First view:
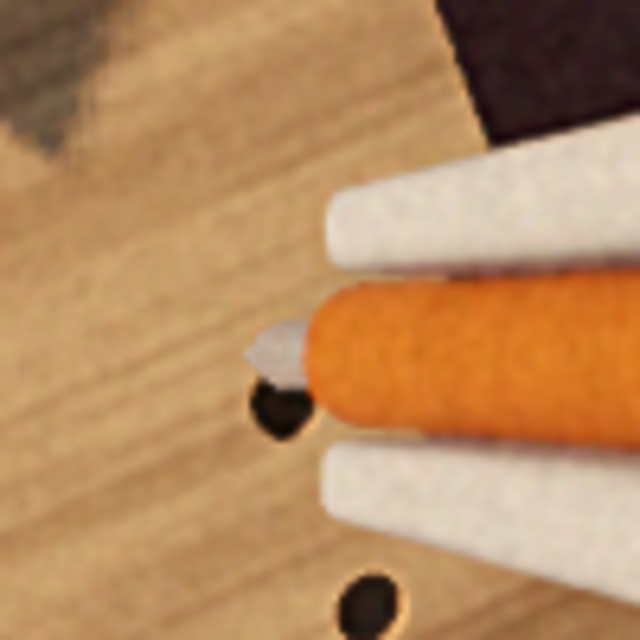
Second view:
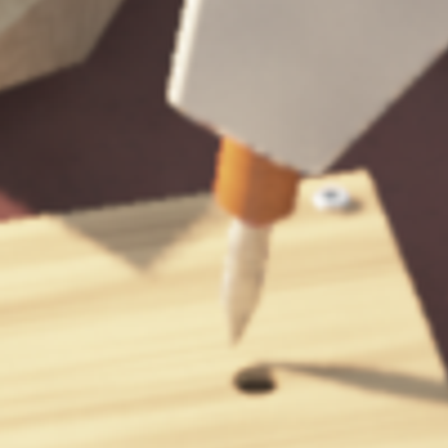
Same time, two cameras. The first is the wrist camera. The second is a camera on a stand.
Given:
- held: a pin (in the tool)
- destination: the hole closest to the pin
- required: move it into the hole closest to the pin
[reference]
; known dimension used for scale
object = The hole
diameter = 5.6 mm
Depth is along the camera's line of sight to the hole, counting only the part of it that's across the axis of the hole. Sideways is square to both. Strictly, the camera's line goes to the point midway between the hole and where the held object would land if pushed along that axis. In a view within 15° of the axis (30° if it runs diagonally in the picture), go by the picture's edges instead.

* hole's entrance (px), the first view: (288, 402)
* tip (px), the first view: (247, 353)
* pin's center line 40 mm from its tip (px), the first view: (550, 358)
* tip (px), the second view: (233, 347)
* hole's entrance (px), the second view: (256, 380)
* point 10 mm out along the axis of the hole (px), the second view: (255, 307)
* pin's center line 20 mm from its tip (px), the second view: (257, 193)
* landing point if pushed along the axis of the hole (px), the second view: (233, 356)
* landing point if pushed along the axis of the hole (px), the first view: (243, 351)
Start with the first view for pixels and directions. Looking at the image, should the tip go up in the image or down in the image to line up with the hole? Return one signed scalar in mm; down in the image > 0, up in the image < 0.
+1.9
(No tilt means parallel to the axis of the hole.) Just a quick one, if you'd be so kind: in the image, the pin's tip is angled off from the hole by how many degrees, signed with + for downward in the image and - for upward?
+8°
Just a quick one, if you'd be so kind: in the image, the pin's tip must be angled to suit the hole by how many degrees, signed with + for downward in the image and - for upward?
-8°
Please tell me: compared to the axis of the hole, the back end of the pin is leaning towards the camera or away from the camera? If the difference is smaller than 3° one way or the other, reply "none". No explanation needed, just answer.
away
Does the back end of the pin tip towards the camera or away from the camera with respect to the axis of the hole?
away
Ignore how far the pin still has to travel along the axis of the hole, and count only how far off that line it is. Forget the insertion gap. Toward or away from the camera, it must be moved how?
Away from the camera
